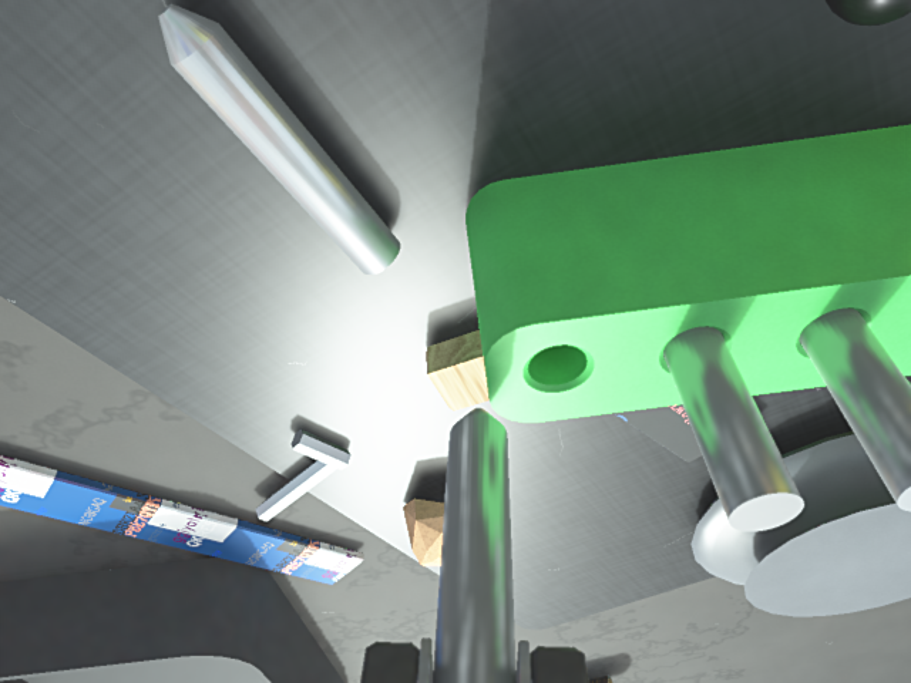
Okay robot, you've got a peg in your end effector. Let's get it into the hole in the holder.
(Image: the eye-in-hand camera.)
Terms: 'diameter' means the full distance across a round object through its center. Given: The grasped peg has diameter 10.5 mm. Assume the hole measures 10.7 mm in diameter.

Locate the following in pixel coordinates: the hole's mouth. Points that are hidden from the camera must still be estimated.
(558, 369)
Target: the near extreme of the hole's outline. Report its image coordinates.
(556, 349)
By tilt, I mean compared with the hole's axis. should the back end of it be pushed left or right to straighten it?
right
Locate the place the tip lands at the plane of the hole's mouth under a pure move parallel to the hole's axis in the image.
(478, 411)
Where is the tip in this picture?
(478, 413)
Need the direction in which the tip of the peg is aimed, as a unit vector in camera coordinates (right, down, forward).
[0.03, -0.57, 0.82]
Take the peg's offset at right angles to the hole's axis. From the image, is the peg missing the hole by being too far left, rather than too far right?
Yes
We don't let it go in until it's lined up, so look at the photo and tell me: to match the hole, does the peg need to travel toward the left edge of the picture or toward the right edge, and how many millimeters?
Toward the right edge, 15.6 mm
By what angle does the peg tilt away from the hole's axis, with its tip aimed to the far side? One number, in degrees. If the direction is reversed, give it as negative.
11
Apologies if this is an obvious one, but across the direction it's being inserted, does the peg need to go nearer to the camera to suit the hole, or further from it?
nearer
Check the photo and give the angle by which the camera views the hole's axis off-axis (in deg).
49
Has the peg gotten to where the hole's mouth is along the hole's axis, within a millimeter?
Yes
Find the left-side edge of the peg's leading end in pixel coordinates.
(470, 414)
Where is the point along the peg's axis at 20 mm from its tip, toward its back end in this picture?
(477, 495)
